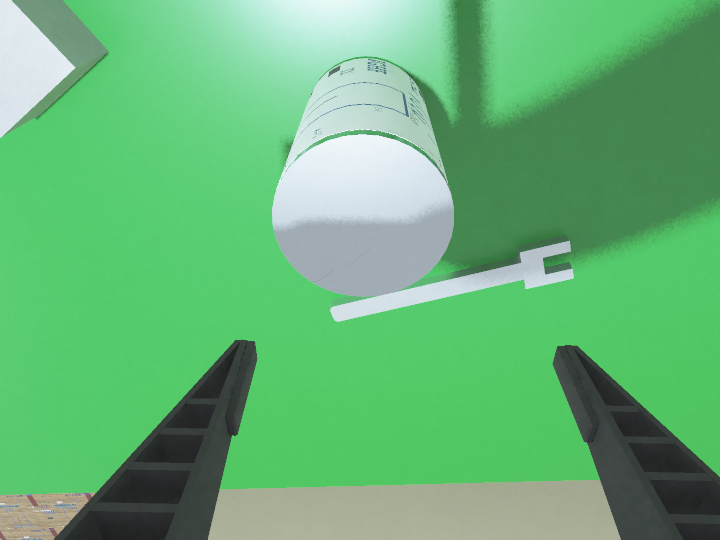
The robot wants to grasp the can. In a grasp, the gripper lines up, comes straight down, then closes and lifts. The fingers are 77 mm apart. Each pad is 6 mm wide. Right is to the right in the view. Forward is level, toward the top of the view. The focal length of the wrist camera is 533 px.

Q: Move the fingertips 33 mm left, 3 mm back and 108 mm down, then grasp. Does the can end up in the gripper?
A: No.

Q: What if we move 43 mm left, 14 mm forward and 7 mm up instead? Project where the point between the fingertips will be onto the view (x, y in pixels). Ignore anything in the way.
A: (225, 323)

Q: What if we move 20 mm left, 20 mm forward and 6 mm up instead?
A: (322, 303)

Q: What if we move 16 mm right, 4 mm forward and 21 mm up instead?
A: (483, 402)

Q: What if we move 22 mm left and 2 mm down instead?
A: (321, 346)
